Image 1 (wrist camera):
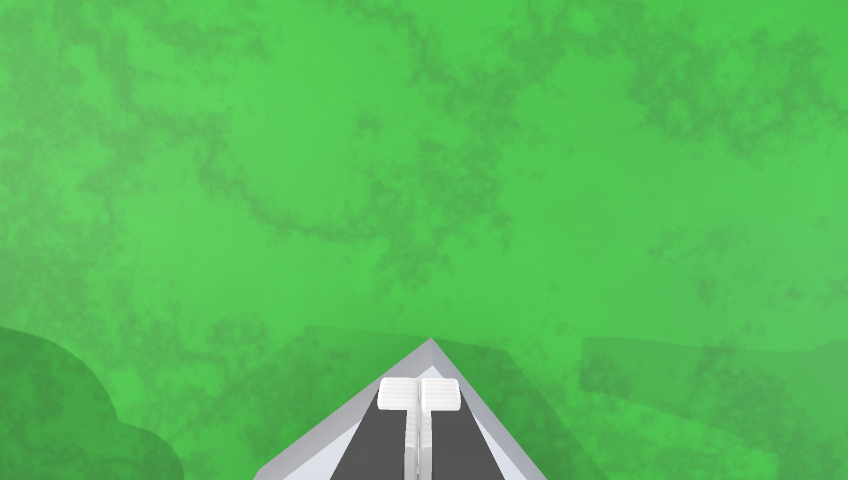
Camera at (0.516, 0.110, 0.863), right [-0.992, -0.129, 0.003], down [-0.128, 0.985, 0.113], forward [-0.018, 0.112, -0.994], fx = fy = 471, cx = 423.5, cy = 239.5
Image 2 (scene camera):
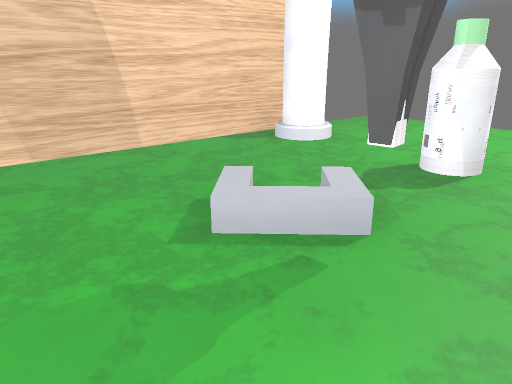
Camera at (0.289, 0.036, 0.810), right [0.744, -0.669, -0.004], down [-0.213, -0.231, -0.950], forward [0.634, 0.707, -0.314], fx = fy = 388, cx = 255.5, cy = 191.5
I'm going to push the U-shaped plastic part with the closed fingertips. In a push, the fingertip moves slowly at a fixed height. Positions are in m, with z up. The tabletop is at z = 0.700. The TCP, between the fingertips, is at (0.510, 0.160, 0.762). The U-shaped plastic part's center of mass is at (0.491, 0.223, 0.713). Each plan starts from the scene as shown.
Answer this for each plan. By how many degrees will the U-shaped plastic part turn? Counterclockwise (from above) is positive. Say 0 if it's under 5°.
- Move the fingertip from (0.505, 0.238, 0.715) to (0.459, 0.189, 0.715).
0
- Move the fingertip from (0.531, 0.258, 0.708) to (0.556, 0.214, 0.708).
-22
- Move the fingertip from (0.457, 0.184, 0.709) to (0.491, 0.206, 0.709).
17
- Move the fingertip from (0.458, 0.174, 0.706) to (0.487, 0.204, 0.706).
13
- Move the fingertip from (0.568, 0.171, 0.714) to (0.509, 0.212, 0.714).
0
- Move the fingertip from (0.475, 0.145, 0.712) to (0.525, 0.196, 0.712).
32
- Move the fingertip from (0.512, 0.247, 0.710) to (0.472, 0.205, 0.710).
0
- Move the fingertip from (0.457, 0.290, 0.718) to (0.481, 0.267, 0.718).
-11
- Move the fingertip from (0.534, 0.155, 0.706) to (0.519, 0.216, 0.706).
15
